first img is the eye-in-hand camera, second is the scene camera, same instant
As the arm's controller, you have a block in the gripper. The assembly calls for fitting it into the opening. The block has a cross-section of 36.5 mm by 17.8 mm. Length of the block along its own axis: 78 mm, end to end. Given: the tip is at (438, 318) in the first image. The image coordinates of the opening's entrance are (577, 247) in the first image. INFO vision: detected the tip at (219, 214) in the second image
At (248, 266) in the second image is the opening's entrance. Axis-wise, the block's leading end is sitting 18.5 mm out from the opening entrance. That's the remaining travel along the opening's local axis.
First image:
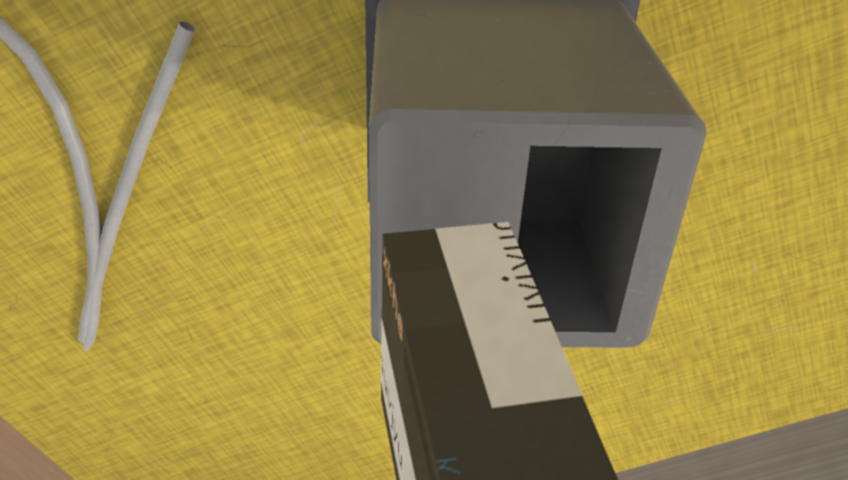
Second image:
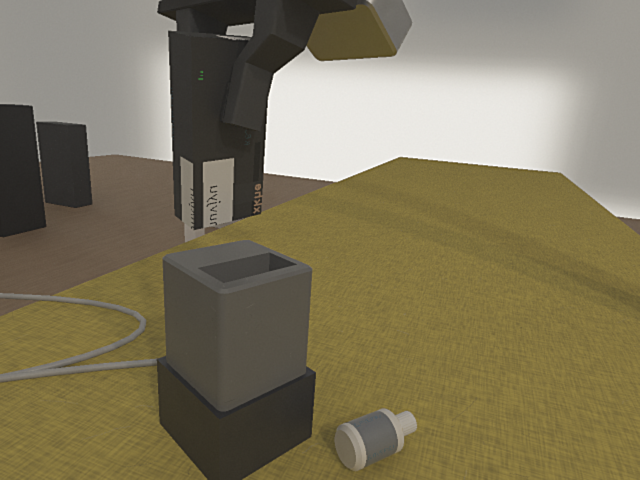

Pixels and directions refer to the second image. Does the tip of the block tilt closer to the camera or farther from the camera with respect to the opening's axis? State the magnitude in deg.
Farther, 11°
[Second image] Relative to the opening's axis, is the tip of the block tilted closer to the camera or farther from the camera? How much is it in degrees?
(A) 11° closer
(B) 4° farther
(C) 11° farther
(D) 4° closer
C
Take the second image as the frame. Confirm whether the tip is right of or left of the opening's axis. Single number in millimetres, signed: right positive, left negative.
-13.9
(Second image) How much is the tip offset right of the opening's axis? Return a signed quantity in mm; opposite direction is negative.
-13.9
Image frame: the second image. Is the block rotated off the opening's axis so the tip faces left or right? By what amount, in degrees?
Left, 1°
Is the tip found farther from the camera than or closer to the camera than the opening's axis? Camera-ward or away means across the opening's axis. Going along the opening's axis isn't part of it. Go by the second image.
Farther
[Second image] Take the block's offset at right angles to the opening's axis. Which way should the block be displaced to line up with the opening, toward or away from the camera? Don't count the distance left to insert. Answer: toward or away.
toward
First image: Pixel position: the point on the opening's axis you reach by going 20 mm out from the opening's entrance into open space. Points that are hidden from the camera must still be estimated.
(601, 325)
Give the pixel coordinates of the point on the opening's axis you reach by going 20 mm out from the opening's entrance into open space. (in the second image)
(249, 223)
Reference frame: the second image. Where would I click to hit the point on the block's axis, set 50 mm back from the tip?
(220, 108)
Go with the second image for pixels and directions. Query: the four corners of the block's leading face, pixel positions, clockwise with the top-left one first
(174, 215), (240, 201), (261, 214), (193, 230)
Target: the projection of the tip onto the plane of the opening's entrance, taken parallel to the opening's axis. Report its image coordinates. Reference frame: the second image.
(219, 251)
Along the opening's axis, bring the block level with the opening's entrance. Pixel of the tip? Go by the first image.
(434, 246)
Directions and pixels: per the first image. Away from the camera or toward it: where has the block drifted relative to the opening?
Toward it
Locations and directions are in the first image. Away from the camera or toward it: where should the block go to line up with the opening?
Away from it
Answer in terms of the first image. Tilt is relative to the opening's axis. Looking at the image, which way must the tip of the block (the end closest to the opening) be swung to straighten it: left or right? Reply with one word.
right
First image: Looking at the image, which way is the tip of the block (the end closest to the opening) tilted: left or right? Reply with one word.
left
